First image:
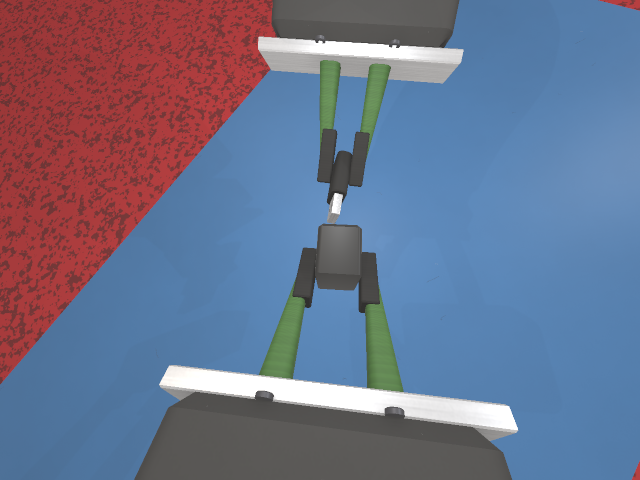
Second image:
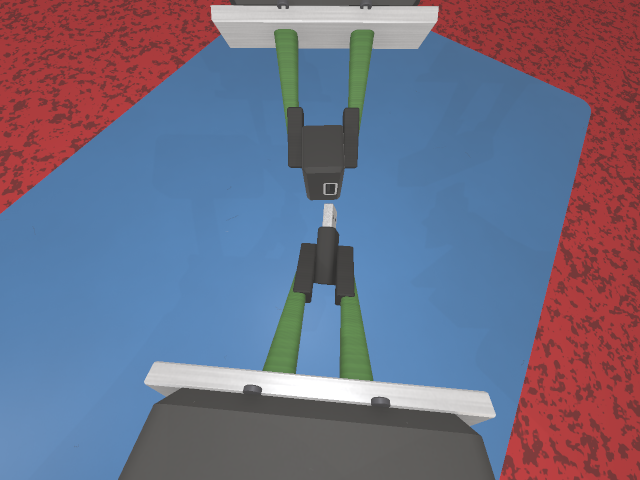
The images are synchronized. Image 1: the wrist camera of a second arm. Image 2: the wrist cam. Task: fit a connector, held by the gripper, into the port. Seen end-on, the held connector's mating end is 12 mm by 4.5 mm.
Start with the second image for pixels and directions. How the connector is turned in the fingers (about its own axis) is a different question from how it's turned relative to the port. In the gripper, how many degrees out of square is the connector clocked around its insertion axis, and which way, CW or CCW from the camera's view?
12° CCW
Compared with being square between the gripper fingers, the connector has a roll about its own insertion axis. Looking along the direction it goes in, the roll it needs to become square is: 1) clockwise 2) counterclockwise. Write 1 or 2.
1
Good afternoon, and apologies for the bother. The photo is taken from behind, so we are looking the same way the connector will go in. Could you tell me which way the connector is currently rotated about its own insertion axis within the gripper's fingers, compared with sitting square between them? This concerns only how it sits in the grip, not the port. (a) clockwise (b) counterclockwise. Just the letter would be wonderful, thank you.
b
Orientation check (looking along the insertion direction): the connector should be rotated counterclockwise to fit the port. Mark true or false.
False
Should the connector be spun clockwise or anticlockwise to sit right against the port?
clockwise
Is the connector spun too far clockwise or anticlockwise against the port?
anticlockwise
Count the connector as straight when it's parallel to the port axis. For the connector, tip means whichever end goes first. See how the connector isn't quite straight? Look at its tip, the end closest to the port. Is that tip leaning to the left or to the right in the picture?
Right
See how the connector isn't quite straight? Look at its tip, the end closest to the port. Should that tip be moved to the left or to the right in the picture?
Left
